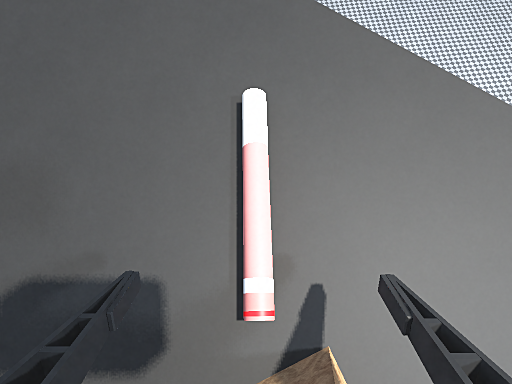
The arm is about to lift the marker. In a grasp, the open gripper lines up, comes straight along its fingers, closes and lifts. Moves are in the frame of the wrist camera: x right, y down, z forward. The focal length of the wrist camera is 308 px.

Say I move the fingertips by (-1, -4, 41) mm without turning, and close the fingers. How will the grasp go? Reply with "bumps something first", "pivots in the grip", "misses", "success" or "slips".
success

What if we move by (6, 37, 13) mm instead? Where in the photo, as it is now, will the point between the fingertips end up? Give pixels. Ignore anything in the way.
(272, 354)

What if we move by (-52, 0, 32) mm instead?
(157, 263)

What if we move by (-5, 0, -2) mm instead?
(245, 282)

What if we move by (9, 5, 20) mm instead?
(277, 279)

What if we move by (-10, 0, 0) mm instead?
(234, 280)

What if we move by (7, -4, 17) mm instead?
(274, 262)
